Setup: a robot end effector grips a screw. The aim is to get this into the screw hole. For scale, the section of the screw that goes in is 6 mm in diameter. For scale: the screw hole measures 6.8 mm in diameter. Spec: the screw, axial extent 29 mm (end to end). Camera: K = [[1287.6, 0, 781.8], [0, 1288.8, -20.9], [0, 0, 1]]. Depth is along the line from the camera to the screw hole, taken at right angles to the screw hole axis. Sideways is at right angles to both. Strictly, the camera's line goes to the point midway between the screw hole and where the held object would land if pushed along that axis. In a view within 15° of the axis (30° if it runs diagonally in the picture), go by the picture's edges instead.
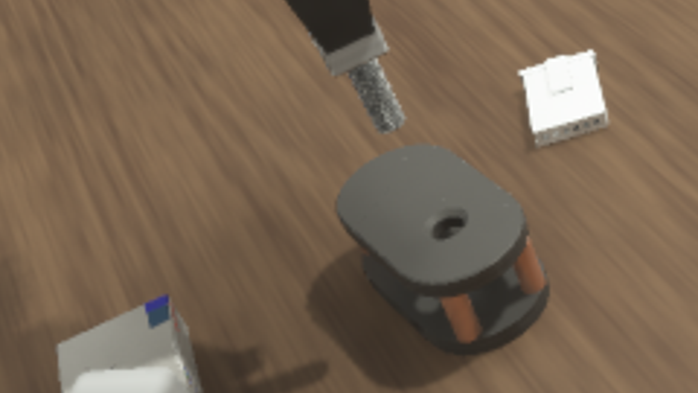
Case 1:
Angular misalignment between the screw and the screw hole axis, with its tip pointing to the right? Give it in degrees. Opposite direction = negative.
3

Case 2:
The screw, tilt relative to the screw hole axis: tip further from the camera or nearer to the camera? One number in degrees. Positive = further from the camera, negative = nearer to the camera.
-8

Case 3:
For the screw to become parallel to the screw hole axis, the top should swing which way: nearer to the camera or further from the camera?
nearer

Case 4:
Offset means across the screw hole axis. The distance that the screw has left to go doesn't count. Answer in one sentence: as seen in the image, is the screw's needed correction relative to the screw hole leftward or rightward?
Its needed correction is rightward.

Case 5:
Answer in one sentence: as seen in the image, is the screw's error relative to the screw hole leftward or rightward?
Its error is leftward.
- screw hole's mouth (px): (445, 223)
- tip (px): (391, 125)
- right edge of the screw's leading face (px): (405, 118)
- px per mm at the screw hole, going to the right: 5.2
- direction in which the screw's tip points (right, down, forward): [0.26, 0.86, 0.44]
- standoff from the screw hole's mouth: 26.7 mm
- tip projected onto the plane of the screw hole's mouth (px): (434, 226)
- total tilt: 8°
